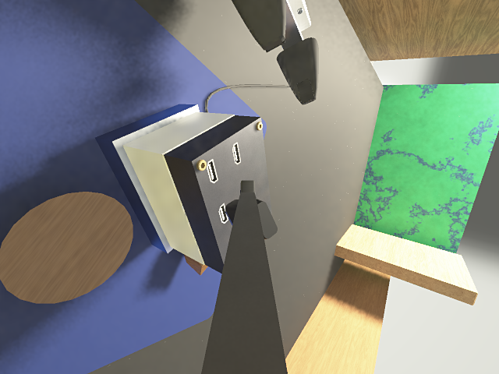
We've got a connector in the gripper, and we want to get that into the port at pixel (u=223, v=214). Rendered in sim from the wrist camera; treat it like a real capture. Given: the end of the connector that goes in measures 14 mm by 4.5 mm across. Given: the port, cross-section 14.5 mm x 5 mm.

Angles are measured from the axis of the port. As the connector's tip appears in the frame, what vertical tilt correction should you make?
Tip tilted up

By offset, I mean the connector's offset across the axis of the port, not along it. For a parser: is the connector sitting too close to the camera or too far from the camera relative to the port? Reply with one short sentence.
It is too close to the camera.

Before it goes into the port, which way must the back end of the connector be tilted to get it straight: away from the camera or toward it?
The back end must be tilted 30° away from the camera.

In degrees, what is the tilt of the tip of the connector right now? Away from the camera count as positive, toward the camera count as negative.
+30°

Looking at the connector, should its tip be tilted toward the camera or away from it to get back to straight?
toward
